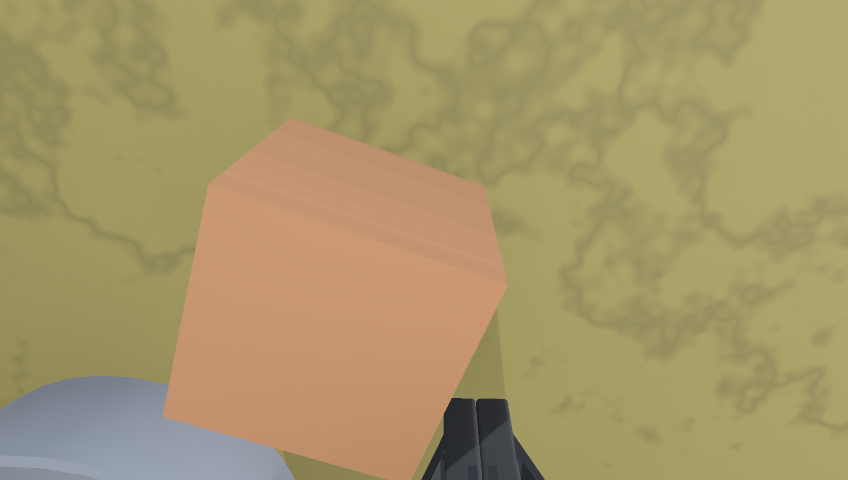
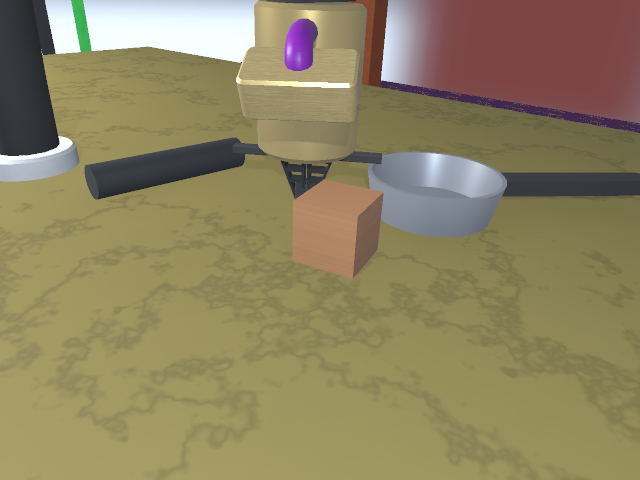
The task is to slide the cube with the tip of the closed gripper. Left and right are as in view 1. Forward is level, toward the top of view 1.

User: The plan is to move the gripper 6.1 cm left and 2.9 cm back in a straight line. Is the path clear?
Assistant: No.
